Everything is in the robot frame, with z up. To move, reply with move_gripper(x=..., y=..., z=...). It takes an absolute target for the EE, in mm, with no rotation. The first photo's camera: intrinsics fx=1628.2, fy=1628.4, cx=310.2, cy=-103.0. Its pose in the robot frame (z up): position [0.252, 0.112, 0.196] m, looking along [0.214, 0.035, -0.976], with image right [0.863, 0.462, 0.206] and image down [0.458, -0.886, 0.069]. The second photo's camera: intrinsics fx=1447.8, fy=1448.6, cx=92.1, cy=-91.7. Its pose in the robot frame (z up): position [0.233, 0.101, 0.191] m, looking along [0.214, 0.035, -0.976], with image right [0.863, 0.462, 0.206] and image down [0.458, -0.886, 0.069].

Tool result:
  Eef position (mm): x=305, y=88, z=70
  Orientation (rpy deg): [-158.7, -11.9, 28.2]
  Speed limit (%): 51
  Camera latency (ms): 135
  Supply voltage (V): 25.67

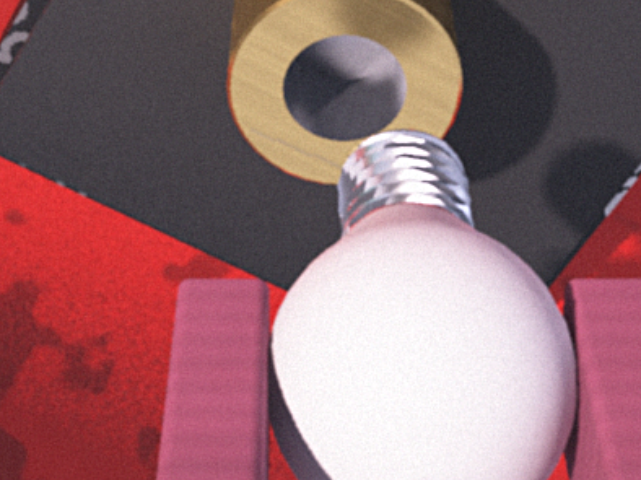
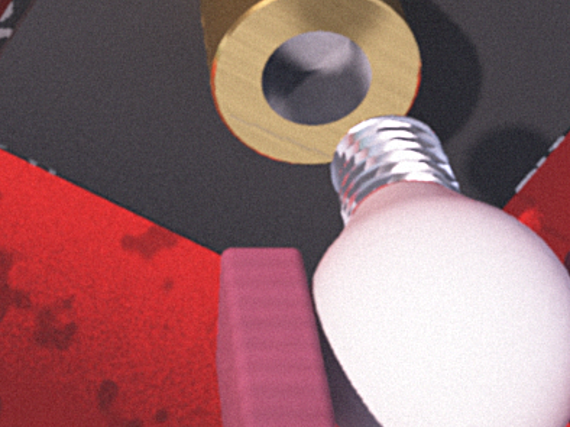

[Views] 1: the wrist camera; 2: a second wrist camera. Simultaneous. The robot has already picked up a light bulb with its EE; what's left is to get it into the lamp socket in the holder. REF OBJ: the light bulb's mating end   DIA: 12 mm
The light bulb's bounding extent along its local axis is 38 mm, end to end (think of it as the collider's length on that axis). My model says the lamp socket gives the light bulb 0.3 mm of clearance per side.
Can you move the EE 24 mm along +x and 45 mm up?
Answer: move_gripper(x=329, y=88, z=115)

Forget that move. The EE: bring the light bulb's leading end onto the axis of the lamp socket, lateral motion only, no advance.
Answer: move_gripper(x=301, y=86, z=69)
